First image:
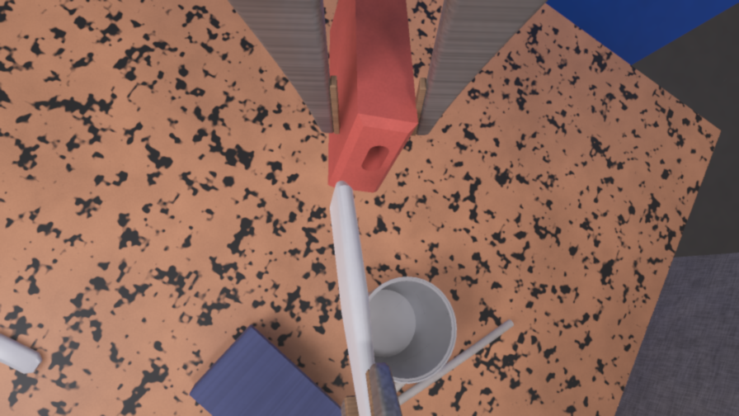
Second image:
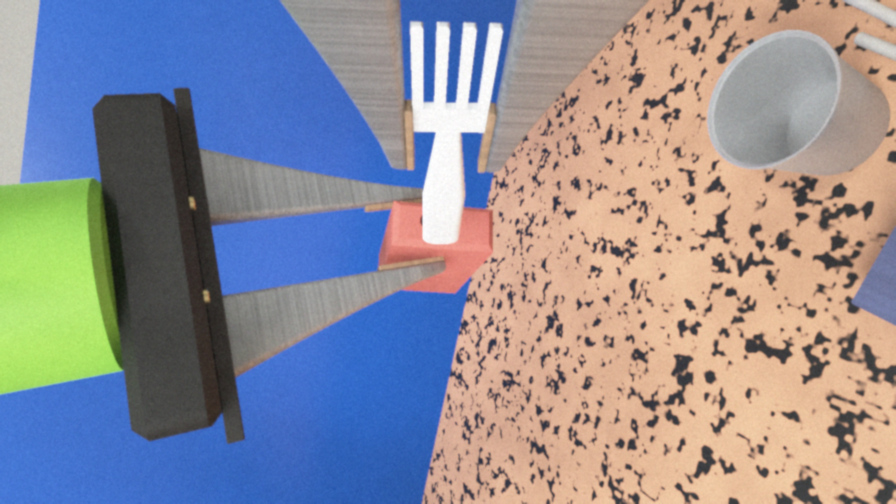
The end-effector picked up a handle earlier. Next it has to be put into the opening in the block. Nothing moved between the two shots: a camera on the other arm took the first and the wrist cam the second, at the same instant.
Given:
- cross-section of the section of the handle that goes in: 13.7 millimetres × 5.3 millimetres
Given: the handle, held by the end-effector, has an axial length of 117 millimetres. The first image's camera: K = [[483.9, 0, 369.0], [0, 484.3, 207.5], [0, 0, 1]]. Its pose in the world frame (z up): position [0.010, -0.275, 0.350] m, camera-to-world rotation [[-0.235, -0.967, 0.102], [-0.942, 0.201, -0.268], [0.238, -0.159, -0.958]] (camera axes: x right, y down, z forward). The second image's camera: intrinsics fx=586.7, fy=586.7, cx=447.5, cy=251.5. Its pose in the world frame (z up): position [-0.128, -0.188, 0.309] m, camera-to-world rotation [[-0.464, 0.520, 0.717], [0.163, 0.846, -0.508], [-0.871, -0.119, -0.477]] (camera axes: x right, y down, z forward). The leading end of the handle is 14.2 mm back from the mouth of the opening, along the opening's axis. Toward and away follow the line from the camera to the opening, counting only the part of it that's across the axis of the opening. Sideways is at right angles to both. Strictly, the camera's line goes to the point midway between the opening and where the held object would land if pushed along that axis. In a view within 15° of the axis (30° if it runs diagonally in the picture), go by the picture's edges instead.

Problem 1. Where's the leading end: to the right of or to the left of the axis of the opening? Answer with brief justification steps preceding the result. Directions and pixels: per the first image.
Leading end at [339, 189], opening at [375, 158]
Gap along the axis ≈ 14.2 mm
Pushed straight in, it lands at [339, 151]
Its miss has a component of 35.2 px to the left
Scale that way ≈ 3.02 px/mm
Offset = 35.2 / 3.02 = 11.7 mm
Answer: left

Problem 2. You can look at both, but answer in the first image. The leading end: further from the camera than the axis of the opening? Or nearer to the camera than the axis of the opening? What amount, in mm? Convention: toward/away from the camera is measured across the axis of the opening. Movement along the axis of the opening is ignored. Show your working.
The first image: leading end at [339, 189], opening at [375, 158]
The second image: leading end at [440, 240], opening at [438, 221]
Let g be the gap along the axis, d the offset away from the first image's camera, and s the offset to the right in the first image
s ≈ -11.7 mm
In the first image it looks 8.9 mm out along the axis: 0.83 g + 0.56 d + 0.02 s = 8.9
In the second image it looks 4.1 mm across the axis (right is positive): 0.76 d - 0.65 s = 4.1
Solving: g = 14.1 mm, d = -4.6 mm
Answer: 4.6 mm nearer

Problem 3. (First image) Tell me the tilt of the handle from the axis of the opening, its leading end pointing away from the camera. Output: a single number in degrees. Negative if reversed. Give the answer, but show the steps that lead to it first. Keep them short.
If it were straight, the handle would be seen about 59° from end-on
It's seen about 52° from end-on
Its rear end leans 59 - 52 = 7° nearer to the camera, so its leading end points further from the camera
Answer: 7

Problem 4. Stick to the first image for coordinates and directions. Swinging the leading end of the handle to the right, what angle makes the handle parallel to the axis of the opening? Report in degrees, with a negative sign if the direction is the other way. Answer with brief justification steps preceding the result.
Leading end at [339, 189]
50 mm back along its center line: [359, 343]
If it were straight, that would be at [339, 352]
The difference has a component of 20.8 px to the right
At about 3.86 px/mm, that's 20.8 / 3.86 = 5.4 mm
Its rear end leans asin(5.4 / 50) = 6° that way, so its leading end points to the left
Answer: 6

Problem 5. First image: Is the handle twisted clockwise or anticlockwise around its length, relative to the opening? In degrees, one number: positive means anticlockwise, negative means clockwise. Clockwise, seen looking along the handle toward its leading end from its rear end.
1

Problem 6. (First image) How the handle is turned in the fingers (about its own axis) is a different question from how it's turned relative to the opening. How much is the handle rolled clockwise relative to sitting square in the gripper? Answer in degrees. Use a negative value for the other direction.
-2
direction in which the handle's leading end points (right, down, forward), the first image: [-0.14, -0.81, 0.57]
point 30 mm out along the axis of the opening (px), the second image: [451, 195]
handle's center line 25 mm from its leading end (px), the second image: [442, 213]
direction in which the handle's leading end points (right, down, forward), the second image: [-0.04, 0.35, 0.94]
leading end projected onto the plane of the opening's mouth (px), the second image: [434, 250]

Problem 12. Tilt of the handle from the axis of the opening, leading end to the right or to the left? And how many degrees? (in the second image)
9° right

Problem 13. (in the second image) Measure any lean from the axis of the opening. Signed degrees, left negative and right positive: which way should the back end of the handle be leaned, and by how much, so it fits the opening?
+9°
